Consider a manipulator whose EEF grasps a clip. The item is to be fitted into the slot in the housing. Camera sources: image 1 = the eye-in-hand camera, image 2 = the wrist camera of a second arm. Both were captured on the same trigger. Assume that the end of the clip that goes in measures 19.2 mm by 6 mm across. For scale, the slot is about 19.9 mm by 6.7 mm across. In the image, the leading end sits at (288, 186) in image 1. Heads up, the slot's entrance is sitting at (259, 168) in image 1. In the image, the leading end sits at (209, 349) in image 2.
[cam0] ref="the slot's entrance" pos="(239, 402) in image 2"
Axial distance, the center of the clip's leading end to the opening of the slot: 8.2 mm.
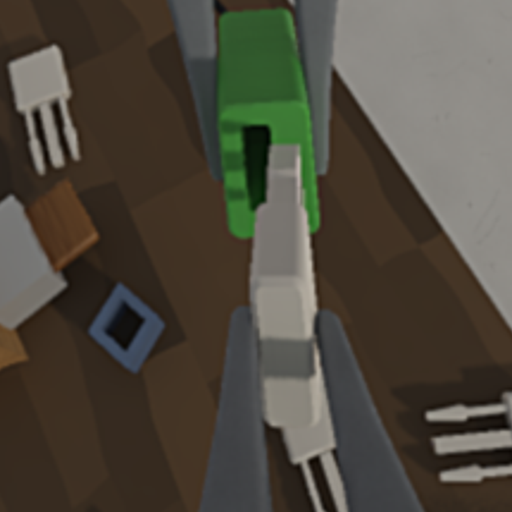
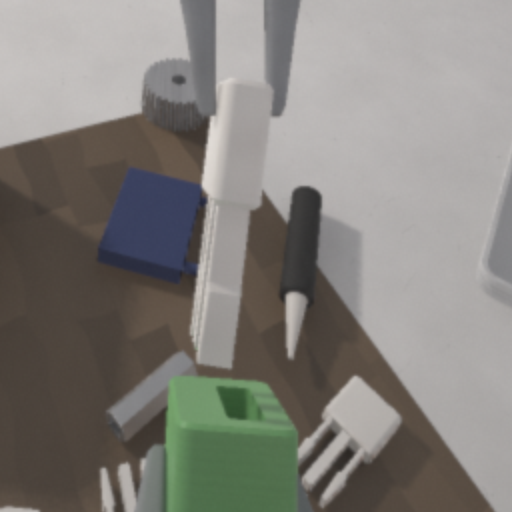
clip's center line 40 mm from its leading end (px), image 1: (285, 318)
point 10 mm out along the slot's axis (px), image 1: (261, 196)
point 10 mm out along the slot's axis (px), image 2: (241, 340)
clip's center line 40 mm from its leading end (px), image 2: (237, 126)
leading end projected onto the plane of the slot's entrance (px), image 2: (207, 401)
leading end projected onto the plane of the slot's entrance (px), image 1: (285, 163)

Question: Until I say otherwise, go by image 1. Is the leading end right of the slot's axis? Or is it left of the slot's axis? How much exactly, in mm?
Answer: right, 5.9 mm

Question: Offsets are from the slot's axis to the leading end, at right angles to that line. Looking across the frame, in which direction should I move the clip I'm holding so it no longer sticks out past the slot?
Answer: To the left.

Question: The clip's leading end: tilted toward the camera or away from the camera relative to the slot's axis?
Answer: away

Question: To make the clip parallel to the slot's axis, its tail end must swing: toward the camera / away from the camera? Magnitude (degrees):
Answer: away, 5 degrees

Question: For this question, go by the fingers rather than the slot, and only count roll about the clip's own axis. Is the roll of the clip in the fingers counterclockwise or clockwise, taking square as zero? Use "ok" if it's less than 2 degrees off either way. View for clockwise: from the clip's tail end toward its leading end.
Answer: counterclockwise

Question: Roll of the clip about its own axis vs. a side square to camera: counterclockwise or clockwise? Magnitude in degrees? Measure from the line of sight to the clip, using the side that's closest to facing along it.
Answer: counterclockwise, 7 degrees

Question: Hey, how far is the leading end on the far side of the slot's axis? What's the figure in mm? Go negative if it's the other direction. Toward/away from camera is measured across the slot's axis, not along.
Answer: -0.8

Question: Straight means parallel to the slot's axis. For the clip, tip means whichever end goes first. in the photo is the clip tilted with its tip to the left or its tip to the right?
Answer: right
